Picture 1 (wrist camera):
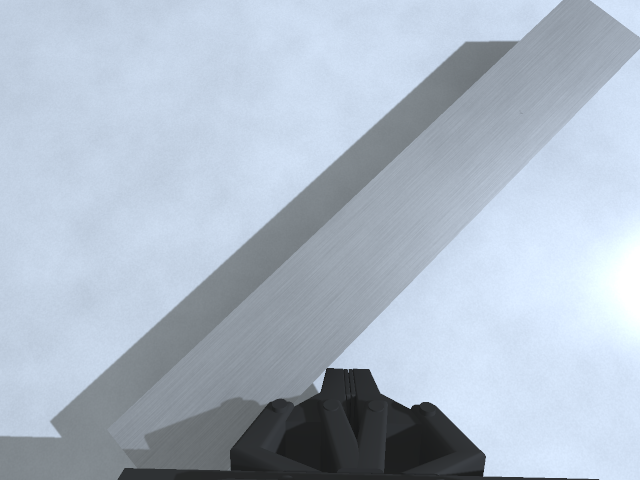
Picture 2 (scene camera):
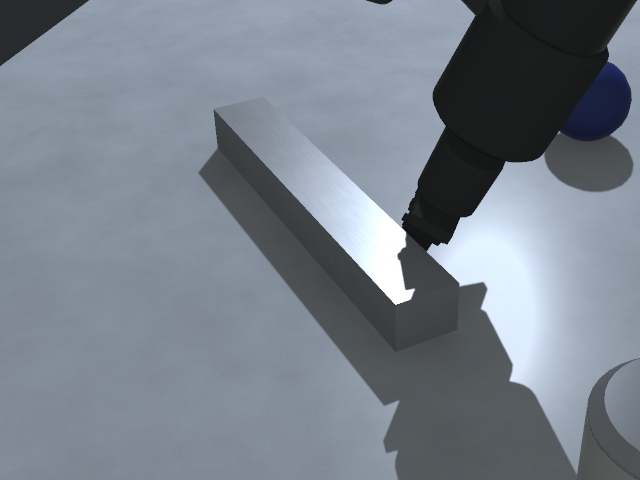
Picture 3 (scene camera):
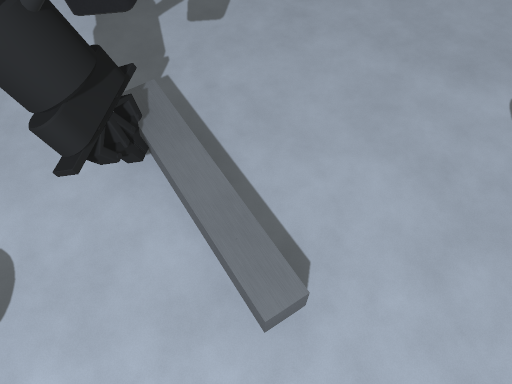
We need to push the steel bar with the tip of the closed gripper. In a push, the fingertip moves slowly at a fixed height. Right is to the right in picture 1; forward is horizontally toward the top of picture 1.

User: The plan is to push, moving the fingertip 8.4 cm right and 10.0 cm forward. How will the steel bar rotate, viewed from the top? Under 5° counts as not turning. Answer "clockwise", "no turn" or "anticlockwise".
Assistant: no turn

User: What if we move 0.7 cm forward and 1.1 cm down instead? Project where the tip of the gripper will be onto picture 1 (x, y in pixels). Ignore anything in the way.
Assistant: (344, 366)
